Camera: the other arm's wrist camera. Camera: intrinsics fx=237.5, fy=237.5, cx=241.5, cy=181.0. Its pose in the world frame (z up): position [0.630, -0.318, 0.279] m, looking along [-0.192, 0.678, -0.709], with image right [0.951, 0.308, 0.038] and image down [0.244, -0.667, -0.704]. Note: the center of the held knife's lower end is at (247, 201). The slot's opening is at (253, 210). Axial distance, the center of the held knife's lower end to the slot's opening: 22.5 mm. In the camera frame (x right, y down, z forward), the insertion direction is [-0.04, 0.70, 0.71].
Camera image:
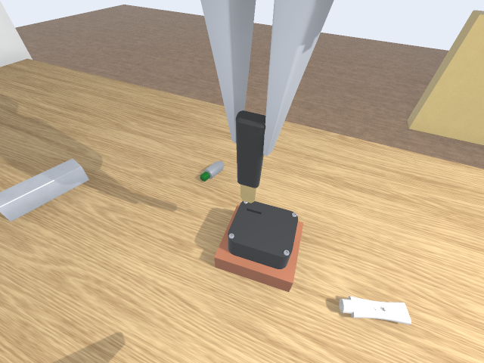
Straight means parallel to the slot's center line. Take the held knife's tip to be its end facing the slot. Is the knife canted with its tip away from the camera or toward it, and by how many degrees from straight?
Tip away from the camera, 15.8°

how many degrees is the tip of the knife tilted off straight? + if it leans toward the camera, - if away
-15.8°

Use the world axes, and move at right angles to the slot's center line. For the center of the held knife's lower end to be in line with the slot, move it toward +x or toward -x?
+x

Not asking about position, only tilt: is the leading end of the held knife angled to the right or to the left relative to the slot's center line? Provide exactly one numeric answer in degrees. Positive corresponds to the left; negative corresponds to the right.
-0.2

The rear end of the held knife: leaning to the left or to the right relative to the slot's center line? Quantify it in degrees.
0.2° left

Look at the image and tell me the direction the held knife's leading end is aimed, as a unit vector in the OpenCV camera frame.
[0.00, 0.49, 0.87]

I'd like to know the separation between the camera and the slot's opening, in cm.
28.5 cm

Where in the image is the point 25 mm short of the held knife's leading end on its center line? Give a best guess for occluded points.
(247, 191)

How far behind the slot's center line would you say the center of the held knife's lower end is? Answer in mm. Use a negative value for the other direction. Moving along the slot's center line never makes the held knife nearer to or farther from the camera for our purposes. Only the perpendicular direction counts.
-6.1

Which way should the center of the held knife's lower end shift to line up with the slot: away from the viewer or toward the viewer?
away

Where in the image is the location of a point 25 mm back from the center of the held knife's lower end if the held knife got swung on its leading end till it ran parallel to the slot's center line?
(248, 186)

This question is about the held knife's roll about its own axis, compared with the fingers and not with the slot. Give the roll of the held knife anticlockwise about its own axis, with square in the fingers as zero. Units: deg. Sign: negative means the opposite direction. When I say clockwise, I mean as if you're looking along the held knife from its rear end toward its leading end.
14.7

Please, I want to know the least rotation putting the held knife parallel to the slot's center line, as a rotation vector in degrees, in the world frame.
[-15, -3, 0]

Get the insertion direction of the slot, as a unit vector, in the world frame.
[0.00, 0.00, -1.00]

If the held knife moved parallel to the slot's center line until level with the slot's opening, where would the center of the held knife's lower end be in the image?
(246, 214)

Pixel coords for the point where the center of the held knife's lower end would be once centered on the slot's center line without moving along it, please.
(255, 198)

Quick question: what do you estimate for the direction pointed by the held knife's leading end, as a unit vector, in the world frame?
[-0.05, 0.27, -0.96]
